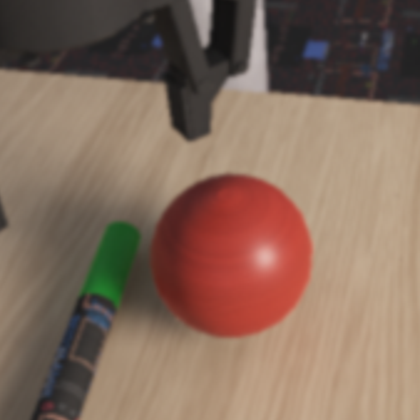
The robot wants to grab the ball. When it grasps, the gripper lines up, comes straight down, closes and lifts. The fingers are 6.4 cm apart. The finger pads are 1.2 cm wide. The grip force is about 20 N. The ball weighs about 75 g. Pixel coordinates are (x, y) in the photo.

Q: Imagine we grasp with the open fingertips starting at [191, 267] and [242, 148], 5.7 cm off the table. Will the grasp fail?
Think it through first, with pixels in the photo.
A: Way in: clear.
The fingers overlap it by 0.5 cm from their tips.
They meet a corner or a slope.
That's too steep for friction to hold.
Answer: Yes.
